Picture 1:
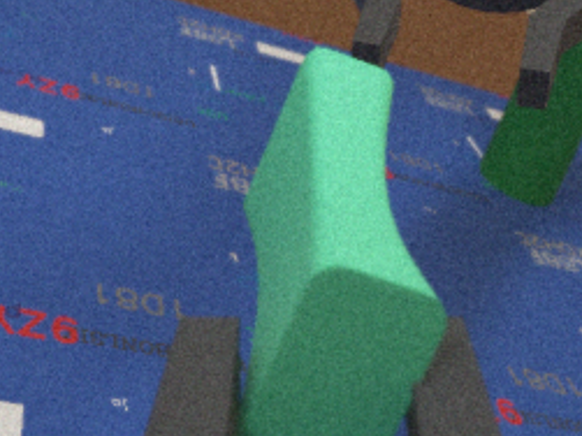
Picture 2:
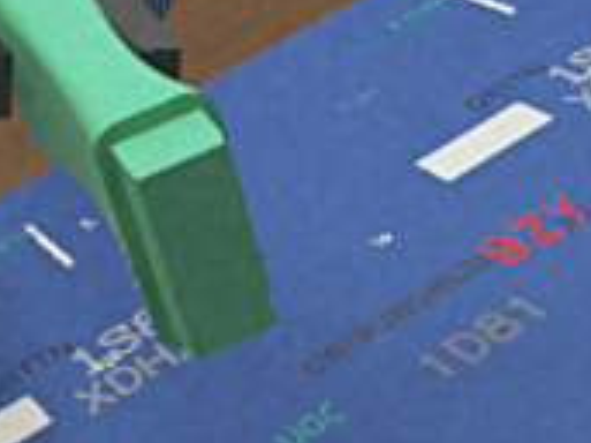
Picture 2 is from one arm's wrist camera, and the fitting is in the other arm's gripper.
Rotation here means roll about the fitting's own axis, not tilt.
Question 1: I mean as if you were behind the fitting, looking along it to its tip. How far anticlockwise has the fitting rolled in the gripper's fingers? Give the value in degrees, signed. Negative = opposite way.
-22

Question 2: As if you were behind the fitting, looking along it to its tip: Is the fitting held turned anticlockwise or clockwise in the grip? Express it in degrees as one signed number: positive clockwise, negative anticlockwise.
+22

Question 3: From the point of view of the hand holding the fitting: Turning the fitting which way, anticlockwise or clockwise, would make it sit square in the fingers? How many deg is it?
Anticlockwise, 22 deg

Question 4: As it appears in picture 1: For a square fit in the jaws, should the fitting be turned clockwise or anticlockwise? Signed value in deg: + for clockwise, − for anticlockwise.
-22
